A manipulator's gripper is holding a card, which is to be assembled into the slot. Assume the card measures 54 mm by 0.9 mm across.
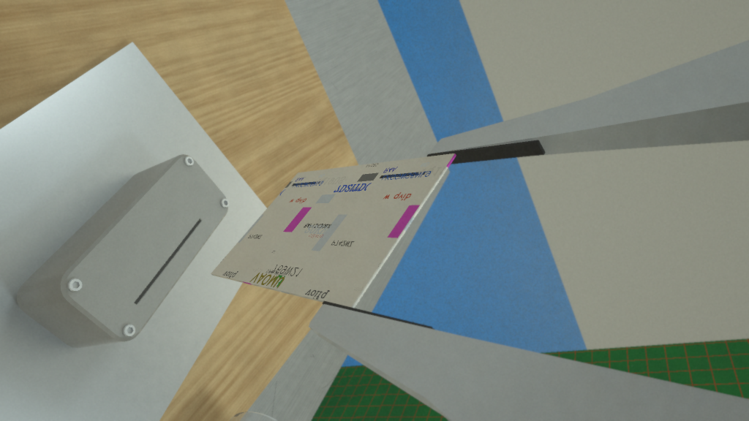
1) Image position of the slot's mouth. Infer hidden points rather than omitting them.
(171, 258)

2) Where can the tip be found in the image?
(257, 220)

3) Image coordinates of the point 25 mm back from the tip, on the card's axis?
(289, 221)

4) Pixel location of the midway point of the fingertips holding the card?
(383, 227)

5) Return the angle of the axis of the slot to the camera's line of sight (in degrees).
37

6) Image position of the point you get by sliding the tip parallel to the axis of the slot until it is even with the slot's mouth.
(158, 249)

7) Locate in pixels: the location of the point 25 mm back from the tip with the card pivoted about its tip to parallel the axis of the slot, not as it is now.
(306, 206)

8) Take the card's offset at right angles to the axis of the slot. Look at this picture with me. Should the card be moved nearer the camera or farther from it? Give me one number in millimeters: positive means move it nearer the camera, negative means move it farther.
-5.3 mm

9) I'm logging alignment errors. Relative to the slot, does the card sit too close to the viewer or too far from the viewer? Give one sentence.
It sits too close to the viewer.

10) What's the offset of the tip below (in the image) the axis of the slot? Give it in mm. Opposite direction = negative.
-5.5

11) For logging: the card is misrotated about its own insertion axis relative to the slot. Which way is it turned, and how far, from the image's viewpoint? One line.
counterclockwise 3 degrees

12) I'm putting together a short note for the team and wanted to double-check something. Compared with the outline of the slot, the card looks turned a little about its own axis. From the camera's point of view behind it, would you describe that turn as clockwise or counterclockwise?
Counterclockwise

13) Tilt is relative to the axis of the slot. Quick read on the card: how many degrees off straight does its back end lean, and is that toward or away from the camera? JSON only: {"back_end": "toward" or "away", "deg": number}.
{"back_end": "toward", "deg": 21}

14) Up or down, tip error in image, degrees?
Up 8°
